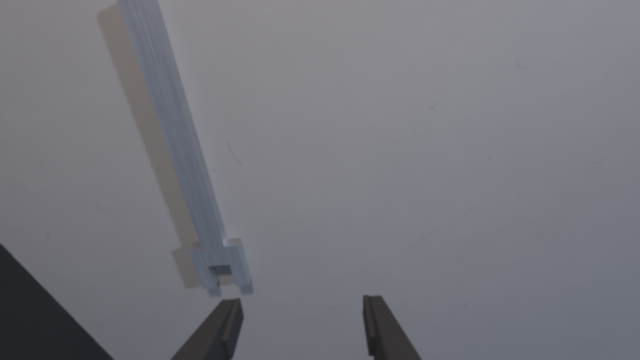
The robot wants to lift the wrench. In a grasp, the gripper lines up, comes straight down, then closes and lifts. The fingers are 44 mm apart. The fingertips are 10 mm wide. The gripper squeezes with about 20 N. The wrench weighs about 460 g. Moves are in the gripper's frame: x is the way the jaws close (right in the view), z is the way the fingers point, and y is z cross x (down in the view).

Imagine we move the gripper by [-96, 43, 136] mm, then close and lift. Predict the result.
It's held firmly, and lifts cleanly.
